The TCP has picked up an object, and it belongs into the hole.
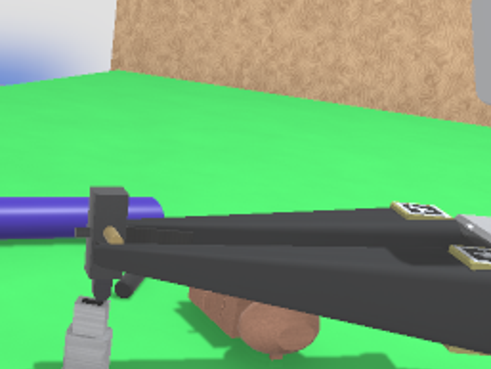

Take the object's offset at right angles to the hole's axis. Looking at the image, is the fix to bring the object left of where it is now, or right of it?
The fix is to bring it left.
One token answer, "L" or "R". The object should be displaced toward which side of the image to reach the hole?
L
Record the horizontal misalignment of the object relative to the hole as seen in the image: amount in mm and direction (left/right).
3 mm right
